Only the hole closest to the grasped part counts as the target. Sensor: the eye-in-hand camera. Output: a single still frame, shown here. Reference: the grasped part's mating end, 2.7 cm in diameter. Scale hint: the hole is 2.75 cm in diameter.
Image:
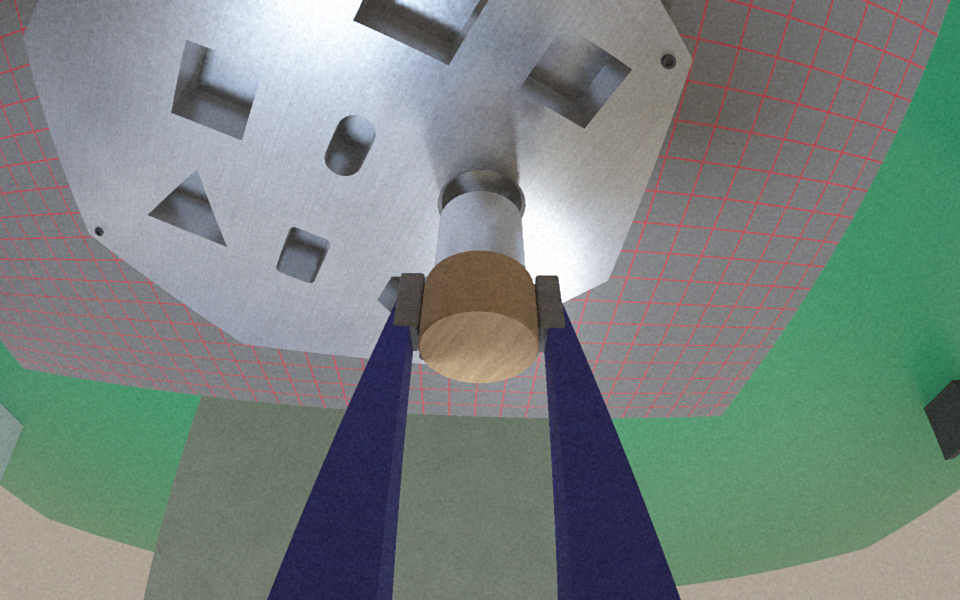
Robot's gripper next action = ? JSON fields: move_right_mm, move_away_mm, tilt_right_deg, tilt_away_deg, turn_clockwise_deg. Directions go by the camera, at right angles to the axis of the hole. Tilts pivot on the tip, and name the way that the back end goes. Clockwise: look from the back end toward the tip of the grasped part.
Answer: {"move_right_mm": 0.1, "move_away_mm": 0.0, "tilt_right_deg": 0, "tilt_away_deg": 0, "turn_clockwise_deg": 0}
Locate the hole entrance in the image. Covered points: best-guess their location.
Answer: (481, 205)
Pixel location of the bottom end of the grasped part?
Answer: (480, 225)
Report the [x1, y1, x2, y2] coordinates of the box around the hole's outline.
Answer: [441, 172, 521, 236]
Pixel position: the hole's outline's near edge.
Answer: (482, 172)
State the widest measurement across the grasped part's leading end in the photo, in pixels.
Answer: 83 px
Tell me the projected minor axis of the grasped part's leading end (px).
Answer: 64 px
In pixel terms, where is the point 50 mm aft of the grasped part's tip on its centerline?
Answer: (478, 348)
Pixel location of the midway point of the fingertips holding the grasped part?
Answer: (479, 286)
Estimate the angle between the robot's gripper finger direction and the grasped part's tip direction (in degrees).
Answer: 0 degrees
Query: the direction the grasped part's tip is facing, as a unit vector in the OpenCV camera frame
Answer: [0.01, -0.73, 0.68]
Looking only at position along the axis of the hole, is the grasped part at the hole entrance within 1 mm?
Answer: No
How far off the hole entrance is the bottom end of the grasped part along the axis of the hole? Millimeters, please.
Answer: 10.5 mm
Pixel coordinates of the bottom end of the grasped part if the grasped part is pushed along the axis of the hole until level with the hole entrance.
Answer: (481, 205)
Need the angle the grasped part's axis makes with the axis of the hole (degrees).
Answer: 0 degrees
